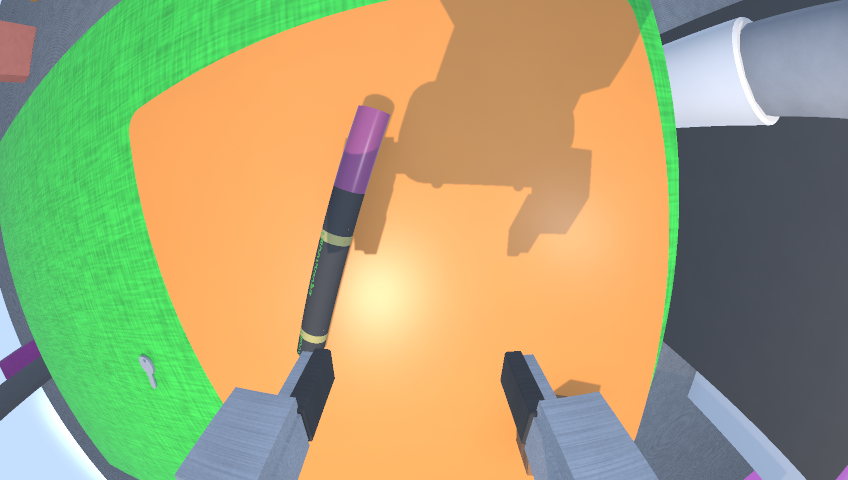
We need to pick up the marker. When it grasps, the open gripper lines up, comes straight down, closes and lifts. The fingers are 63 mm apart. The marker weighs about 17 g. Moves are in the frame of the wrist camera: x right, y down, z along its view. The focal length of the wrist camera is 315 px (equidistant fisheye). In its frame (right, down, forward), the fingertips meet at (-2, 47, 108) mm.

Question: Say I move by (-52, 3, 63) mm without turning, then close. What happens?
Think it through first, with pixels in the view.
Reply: Open fingertips: (280, 322) and (383, 329)
Their height above the table: 5 mm
Way in: clear.
The fingers overlap it by 11 mm from their tips.
Width at the pads: 18 mm
Once gripped, the pads press on it head-on.
Weight: about 17 g
Center of mass: (334, 244), 52 mm horizontally from the middle of where it's gripped
The pads can hold that.
Answer: It's held firmly, and lifts cleanly.

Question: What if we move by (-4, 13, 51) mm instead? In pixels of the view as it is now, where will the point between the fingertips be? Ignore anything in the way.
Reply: (412, 352)

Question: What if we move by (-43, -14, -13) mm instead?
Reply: (288, 338)
